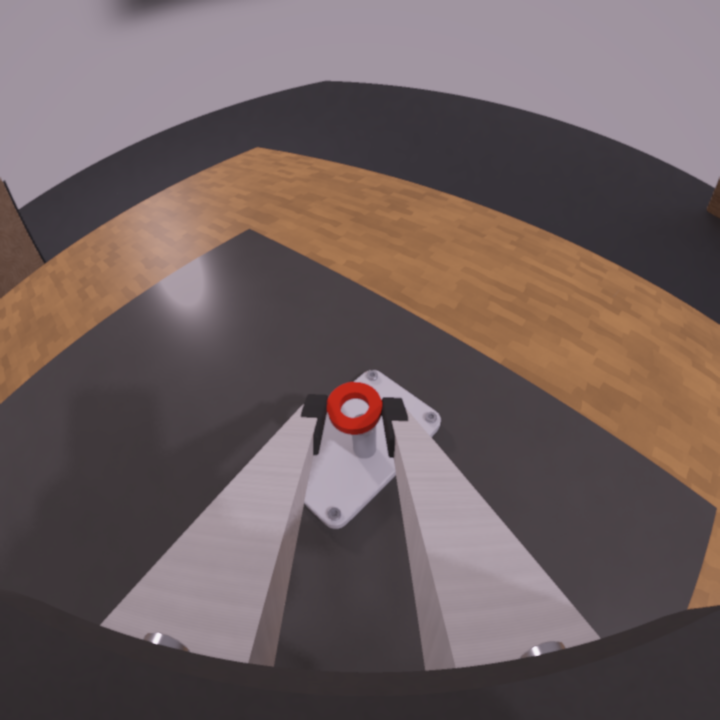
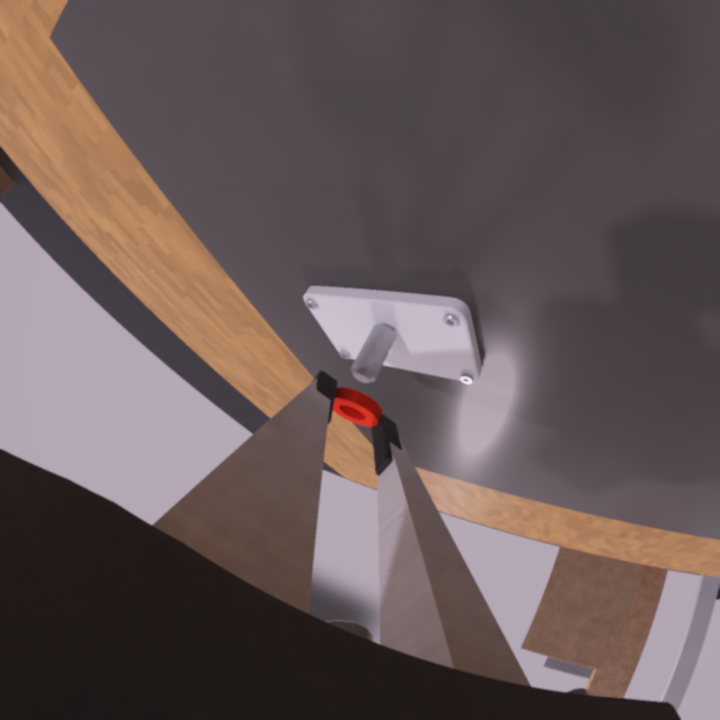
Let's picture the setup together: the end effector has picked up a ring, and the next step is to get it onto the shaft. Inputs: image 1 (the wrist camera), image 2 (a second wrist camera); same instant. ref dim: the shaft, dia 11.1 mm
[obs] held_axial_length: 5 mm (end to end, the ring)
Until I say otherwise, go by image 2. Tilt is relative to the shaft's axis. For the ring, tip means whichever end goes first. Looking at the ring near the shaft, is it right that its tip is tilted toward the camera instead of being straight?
No
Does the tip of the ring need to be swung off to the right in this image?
Yes.
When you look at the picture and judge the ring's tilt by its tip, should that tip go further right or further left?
The tip should go further right.
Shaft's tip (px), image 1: [363, 421]
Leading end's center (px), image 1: [355, 411]
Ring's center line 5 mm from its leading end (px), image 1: [354, 404]
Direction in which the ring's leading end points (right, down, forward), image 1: [0.06, 0.60, 0.79]
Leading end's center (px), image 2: [357, 401]
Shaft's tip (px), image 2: [360, 378]
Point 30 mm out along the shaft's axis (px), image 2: [327, 442]
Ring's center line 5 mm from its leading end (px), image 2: [352, 412]
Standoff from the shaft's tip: 9.8 mm
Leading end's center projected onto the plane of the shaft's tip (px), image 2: [367, 381]
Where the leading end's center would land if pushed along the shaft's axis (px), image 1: [356, 423]
